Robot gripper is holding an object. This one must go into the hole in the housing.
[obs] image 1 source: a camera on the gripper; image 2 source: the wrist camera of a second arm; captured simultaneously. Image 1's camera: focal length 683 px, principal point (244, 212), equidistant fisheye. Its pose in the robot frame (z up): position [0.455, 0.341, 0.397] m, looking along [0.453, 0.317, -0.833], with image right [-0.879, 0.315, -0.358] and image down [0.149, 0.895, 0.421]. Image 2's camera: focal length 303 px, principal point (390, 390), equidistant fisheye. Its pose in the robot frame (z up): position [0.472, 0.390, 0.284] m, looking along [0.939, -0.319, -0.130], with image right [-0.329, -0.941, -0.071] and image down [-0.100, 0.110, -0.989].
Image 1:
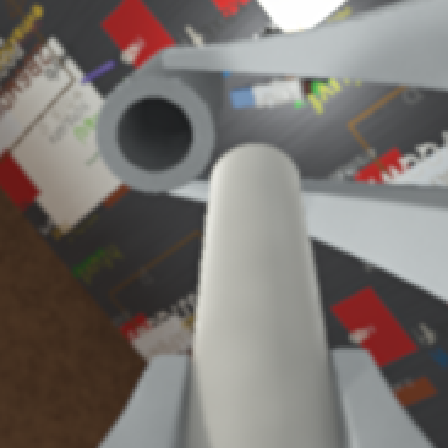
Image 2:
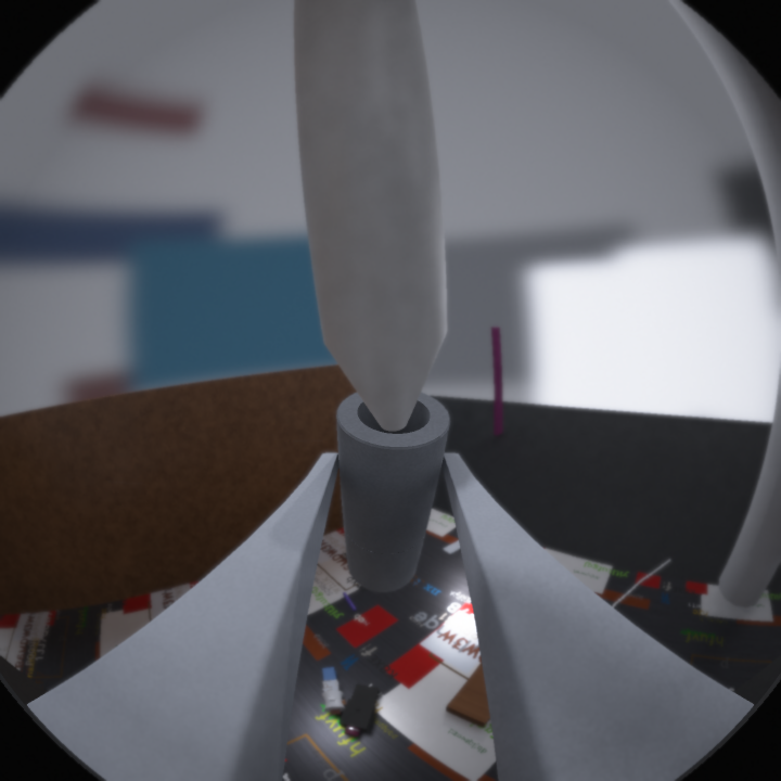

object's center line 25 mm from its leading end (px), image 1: (256, 209)
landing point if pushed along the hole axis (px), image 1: (254, 140)
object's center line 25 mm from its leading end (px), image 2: (378, 257)
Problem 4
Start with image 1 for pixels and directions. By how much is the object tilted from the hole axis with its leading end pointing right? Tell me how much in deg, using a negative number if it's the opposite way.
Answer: -0.1
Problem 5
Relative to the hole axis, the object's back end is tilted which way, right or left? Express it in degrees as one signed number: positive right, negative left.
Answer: 0.1
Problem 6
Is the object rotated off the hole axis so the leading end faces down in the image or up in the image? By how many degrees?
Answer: 8.0 degrees up
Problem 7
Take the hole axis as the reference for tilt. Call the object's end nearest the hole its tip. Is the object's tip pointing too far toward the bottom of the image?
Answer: No
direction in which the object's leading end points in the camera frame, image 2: [0.08, 0.88, 0.48]
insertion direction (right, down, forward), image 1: [0.00, -0.33, 0.94]
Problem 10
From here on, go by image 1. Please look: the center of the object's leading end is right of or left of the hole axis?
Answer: right
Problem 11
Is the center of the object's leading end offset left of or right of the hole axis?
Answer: right
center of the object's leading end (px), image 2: (393, 423)
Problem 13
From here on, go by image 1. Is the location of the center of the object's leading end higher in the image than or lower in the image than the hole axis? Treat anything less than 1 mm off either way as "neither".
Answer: lower
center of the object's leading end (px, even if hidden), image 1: (254, 154)
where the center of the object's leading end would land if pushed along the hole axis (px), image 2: (389, 477)
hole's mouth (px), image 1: (154, 135)
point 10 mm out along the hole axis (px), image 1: (148, 145)
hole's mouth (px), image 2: (393, 412)
